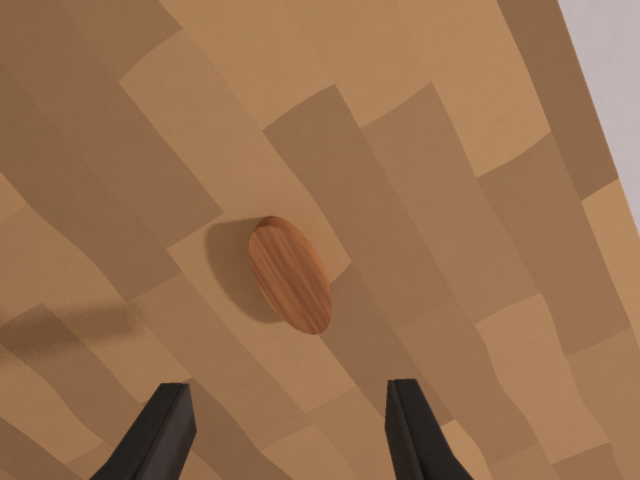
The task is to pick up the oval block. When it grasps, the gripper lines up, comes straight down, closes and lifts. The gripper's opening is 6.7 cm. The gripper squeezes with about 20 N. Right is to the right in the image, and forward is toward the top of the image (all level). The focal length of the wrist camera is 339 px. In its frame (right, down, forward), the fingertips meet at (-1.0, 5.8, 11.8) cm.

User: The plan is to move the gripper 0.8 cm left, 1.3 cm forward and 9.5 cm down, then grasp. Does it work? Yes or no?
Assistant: Yes

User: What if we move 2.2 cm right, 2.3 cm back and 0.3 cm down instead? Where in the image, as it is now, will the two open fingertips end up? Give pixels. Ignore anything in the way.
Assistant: (261, 448) and (438, 445)

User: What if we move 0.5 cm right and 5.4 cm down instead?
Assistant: (241, 321) and (374, 319)

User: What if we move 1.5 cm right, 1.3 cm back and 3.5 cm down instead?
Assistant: (256, 369) and (402, 367)

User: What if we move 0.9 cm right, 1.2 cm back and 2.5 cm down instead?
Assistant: (237, 384) and (393, 381)
